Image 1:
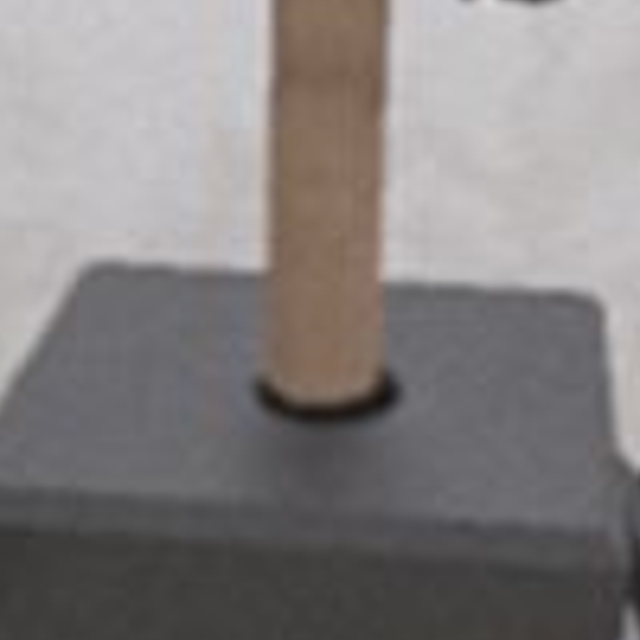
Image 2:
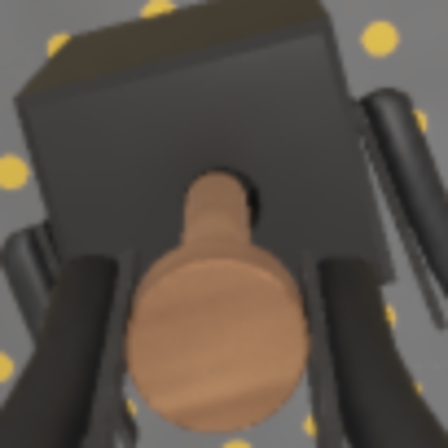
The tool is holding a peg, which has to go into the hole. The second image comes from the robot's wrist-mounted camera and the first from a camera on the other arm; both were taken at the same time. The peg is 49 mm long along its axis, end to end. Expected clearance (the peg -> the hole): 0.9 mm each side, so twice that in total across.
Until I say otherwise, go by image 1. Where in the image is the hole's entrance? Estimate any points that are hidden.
(327, 388)
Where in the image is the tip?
(321, 378)
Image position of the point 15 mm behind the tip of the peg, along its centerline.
(325, 197)
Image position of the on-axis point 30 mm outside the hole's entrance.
(336, 4)
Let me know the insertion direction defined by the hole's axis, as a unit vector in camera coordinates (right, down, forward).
[-0.03, 0.94, 0.33]
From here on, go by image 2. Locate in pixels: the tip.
(216, 201)
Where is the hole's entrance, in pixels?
(222, 206)
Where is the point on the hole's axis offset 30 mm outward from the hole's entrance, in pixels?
(221, 281)
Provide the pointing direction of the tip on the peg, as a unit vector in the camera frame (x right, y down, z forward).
[-0.06, -0.14, 0.99]
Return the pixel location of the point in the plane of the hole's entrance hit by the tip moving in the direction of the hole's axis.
(216, 200)
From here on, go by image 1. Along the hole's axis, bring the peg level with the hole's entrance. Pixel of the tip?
(321, 381)
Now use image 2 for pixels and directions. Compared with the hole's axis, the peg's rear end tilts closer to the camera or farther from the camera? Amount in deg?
1° farther
